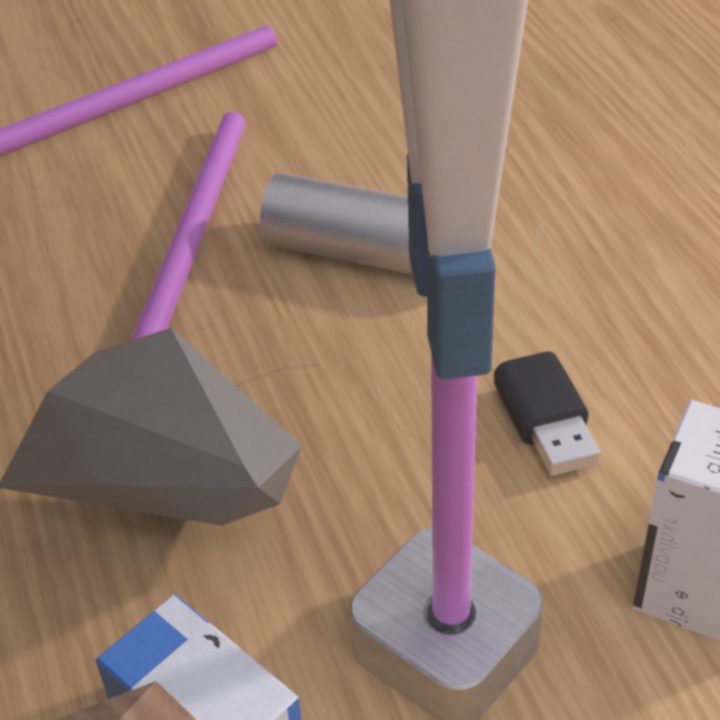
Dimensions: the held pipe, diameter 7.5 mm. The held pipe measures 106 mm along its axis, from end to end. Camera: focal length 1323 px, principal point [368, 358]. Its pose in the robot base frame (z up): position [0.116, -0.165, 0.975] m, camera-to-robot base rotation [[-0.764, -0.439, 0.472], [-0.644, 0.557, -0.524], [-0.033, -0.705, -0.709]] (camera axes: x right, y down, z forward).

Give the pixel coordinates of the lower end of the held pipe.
[451, 608]

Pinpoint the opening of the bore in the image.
[449, 612]

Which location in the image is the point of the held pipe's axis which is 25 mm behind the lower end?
[452, 532]

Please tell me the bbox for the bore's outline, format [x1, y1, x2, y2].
[426, 593, 472, 632]

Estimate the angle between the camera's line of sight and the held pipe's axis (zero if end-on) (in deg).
34

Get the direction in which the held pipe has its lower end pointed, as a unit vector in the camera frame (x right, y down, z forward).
[0.04, 0.70, 0.71]

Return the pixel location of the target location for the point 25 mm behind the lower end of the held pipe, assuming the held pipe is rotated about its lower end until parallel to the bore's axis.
[452, 532]

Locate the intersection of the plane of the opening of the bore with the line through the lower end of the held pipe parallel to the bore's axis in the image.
[451, 612]

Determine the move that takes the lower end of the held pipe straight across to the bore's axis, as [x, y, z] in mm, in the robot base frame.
[0.3, 0.3, 0.0]

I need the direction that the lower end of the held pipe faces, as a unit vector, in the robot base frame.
[0.00, -0.01, -1.00]

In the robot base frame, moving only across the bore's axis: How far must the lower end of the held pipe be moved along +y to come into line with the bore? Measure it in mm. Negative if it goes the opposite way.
0.3

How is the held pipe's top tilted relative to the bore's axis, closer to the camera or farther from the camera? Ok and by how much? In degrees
0 degrees

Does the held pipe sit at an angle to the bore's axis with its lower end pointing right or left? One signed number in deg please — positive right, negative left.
0
